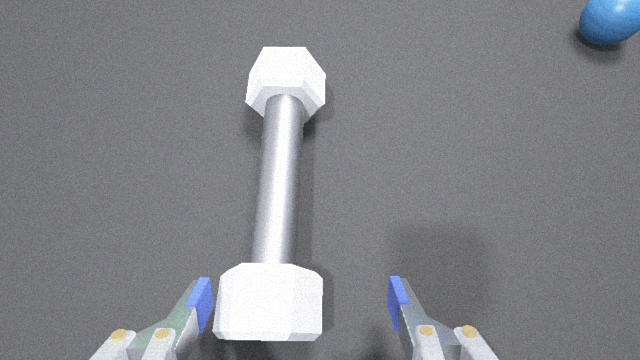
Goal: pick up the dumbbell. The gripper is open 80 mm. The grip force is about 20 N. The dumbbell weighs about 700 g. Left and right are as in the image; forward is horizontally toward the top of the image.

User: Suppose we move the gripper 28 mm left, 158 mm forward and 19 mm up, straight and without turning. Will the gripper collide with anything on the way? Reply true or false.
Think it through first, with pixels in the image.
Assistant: Path of the gripper's tip: (300, 291) to (258, 15)
Height above the table: 29 mm to 48 mm
Nothing is in the way.
Answer: false
